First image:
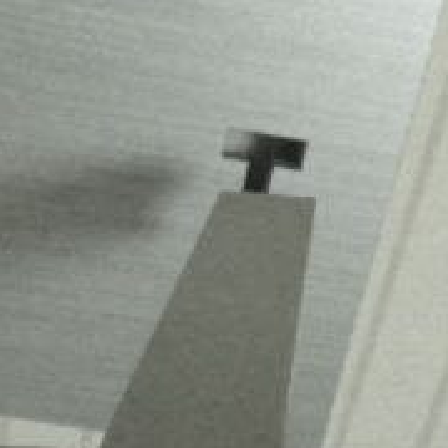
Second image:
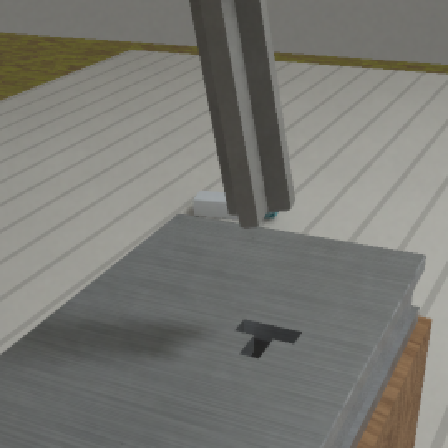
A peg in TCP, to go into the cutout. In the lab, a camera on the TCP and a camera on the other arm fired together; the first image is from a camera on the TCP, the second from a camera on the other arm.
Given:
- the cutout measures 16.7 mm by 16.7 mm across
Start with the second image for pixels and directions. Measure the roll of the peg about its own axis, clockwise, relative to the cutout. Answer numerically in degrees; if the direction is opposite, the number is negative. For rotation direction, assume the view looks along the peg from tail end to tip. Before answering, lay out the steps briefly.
Across its tip, its midline runs from (229, 220) to (286, 215)
Matched to the cutout, that would run from (231, 218) to (285, 217)
So it's rolled about 9° counterclockwise
So: -9
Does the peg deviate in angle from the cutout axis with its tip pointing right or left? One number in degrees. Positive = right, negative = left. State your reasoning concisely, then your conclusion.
Tip at (257, 217)
30 mm back along its center line: (236, 93)
If it were straight, that would be at (259, 93)
The difference has a component of 23.1 px left
At about 4.48 px/mm, that's 23.1 / 4.48 = 5.2 mm
Its tail end leans asin(5.2 / 30) = 10° that way, so its tip points right
So: 10
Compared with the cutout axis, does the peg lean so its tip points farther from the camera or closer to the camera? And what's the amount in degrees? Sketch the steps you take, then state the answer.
If it were straight, the peg would be seen about 67° from end-on
It's seen about 72° from end-on
Its tail end leans 72 - 67 = 5° farther from the camera, so its tip points closer to the camera
So: Closer, 5 deg
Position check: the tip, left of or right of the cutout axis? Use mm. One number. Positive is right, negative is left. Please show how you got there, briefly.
Tip at (257, 217), cutout at (261, 340)
Gap along the axis ≈ 34.2 mm
Pushed straight in, it lands at (255, 338)
Its miss has a component of 5.4 px left
Scale that way ≈ 3.85 px/mm
Offset = 5.4 / 3.85 = 1.4 mm
So: -1.4
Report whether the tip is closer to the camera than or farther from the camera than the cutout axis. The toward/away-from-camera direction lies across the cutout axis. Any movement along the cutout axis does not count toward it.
Farther
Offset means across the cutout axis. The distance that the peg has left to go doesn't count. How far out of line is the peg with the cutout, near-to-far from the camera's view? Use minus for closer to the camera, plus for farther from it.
+1.0 mm
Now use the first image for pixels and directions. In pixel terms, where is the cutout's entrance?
(259, 172)
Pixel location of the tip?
(266, 236)
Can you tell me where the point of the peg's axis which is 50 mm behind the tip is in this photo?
(223, 391)
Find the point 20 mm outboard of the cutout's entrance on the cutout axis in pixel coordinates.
(267, 208)
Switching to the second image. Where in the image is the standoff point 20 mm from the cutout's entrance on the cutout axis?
(262, 272)
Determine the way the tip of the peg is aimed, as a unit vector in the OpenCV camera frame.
[0.20, 0.90, 0.39]
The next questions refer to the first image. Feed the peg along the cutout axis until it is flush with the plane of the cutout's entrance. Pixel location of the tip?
(251, 169)
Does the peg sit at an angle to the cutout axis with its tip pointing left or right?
Right
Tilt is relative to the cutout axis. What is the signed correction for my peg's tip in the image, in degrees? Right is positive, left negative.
-10°
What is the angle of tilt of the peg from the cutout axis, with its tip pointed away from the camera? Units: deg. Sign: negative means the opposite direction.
5
